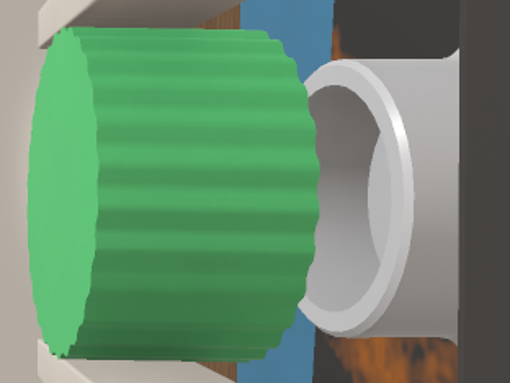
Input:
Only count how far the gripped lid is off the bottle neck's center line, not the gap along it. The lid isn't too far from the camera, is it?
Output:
No, it isn't.

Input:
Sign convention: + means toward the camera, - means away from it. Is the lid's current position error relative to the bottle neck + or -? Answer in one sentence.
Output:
The error is +.
